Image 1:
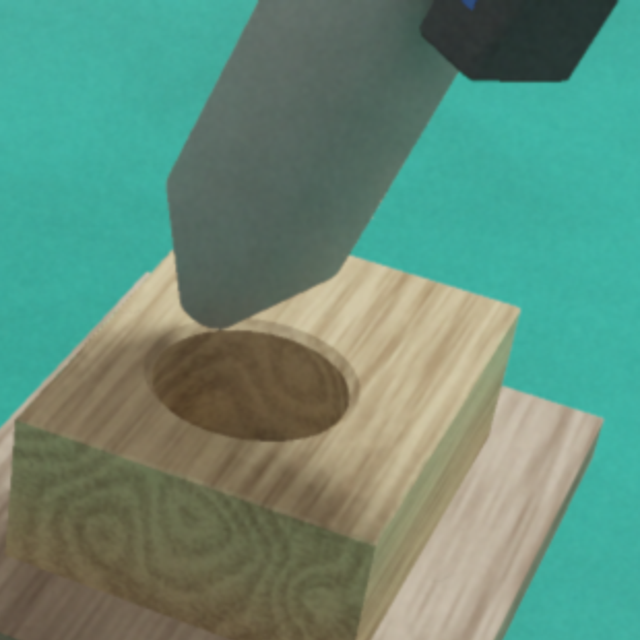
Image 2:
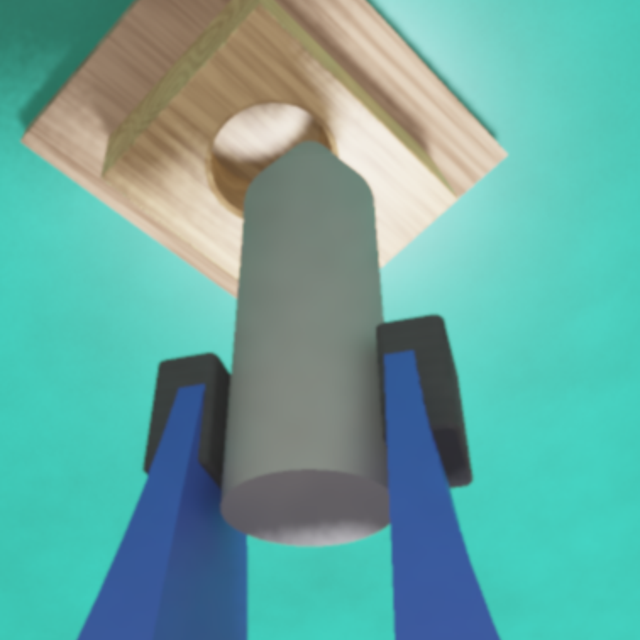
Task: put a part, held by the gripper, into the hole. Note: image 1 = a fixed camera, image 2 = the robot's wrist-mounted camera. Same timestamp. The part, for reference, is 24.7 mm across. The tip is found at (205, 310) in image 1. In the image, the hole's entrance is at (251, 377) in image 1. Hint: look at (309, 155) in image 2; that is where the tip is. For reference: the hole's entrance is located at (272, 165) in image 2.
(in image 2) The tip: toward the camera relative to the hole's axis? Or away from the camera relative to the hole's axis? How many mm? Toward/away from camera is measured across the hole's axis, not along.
toward, 2.6 mm

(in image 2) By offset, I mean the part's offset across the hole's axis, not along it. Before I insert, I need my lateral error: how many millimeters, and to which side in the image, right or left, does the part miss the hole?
7.8 mm, right

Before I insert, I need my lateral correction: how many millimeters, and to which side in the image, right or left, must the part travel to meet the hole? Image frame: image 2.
7.8 mm, left

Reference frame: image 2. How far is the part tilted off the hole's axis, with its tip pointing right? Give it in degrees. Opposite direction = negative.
12

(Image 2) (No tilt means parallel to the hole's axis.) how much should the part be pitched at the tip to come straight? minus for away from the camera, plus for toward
-14°
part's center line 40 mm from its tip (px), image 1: (348, 53)
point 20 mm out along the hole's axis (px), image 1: (272, 244)
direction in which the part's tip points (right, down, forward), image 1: [-0.39, 0.71, 0.58]
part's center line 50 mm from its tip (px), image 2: (309, 359)
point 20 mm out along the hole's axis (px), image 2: (283, 208)
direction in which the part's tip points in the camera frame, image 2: [0.00, -0.77, 0.64]
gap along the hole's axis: 6.5 mm
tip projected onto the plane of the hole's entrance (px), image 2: (305, 143)
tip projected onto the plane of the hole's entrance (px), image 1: (200, 352)
